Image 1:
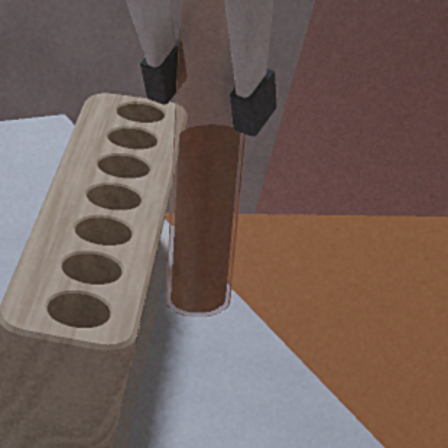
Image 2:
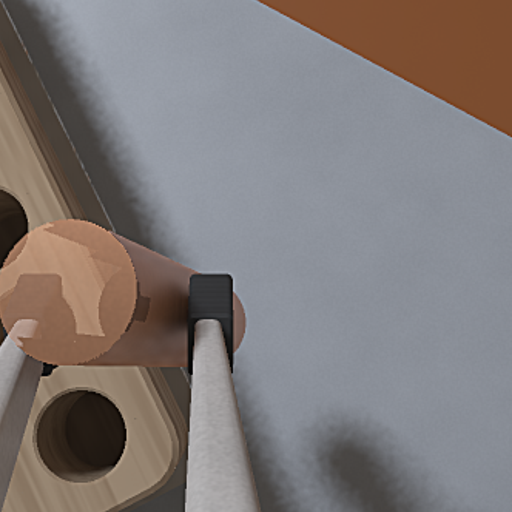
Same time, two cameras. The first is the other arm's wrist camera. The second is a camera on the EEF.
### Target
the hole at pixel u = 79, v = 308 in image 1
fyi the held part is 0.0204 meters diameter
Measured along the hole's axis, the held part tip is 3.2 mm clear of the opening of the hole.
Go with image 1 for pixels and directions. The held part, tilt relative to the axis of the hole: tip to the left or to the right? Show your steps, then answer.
Tip at (197, 304)
50 mm back along its center line: (208, 152)
If it were straight, that would be at (235, 159)
The difference has a component of 27.6 px to the left
At about 3.49 px/mm, that's 27.6 / 3.49 = 7.9 mm
Its tail end leans asin(7.9 / 50) = 9° that way, so its tip points to the right
Answer: Right
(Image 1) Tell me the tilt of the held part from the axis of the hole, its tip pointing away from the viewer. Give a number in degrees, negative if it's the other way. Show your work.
If it were straight, the held part would be seen about 59° from end-on
It's seen about 63° from end-on
Its tail end leans 63 - 59 = 4° away from the viewer, so its tip points toward the viewer
Answer: -4
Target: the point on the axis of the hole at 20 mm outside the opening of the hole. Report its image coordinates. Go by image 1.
(88, 255)
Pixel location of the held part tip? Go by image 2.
(203, 322)
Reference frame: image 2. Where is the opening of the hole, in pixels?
(81, 436)
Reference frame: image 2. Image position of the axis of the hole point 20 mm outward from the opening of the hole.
(68, 441)
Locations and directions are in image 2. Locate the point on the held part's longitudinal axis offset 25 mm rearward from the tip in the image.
(180, 317)
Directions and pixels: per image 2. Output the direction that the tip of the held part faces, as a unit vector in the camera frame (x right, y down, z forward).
[0.17, 0.19, 0.97]
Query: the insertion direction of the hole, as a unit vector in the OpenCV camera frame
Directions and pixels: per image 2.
[0.00, 0.20, 0.98]
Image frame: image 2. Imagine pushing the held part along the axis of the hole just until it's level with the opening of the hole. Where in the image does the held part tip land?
(203, 323)
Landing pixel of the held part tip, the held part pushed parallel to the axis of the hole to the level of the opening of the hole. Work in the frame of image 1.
(195, 312)
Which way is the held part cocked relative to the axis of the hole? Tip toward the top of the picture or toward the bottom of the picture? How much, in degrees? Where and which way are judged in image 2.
0 degrees
